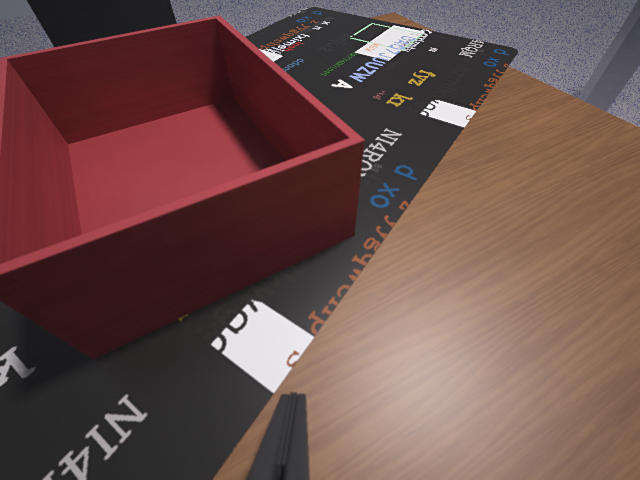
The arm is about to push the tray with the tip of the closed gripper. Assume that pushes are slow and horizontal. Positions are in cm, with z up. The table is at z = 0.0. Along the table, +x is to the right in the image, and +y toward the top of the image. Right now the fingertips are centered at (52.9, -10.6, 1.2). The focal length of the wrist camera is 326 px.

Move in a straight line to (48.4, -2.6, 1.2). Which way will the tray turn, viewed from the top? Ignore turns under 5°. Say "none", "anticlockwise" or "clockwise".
none

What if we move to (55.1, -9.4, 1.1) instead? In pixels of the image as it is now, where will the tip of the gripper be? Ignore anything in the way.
(358, 372)

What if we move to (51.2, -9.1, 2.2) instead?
(243, 351)
